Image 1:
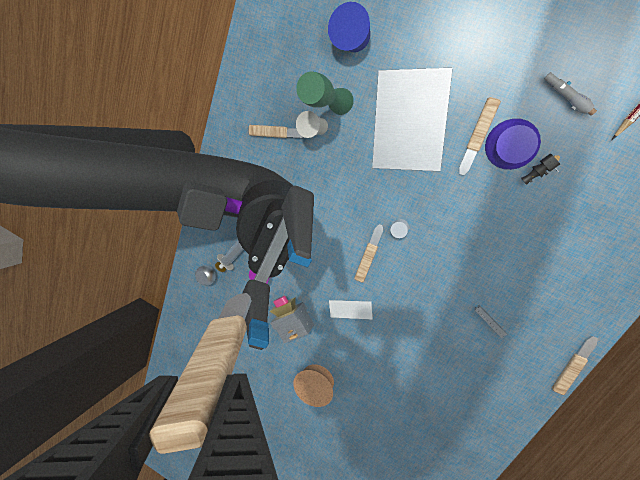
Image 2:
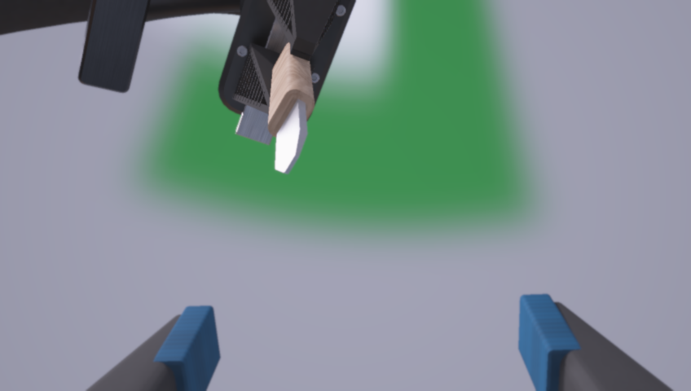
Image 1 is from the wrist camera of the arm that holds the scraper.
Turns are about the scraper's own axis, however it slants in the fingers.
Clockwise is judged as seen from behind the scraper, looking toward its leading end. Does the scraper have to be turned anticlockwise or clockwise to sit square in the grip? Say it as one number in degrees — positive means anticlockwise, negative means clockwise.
-9

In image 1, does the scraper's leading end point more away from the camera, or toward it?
away
